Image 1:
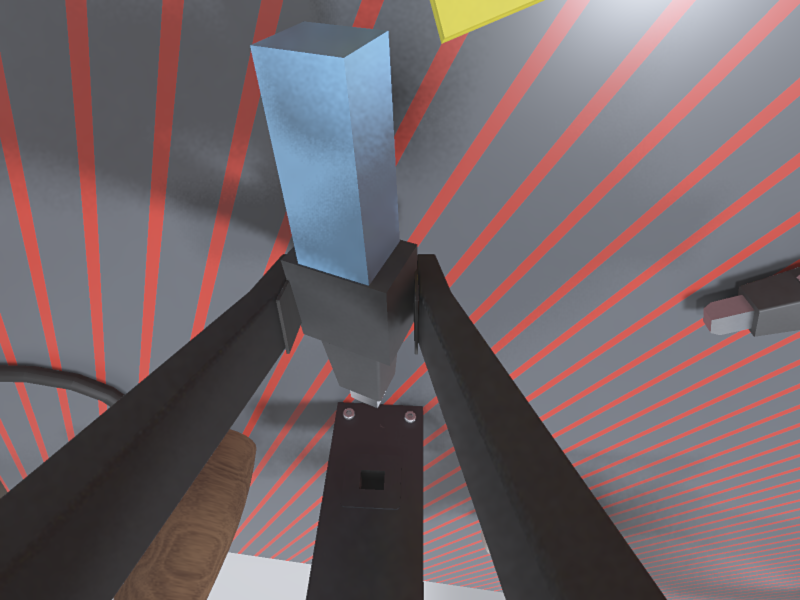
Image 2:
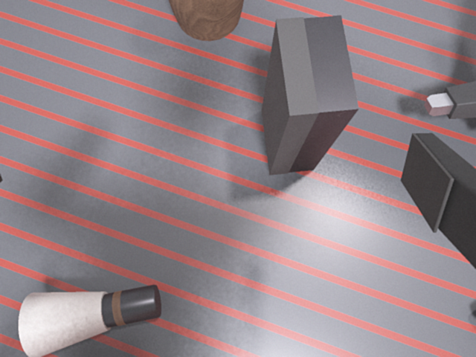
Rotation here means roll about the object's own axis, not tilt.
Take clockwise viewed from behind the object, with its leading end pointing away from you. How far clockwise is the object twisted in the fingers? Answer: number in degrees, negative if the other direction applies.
23
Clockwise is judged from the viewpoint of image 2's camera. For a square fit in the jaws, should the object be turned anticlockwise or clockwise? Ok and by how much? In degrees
23° clockwise
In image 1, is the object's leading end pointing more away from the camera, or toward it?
away
